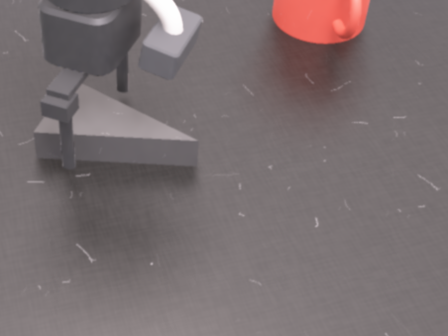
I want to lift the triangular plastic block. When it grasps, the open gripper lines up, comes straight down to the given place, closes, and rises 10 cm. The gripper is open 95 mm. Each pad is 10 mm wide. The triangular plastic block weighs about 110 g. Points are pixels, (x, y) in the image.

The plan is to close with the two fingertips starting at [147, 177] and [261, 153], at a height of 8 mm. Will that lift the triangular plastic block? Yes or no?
No
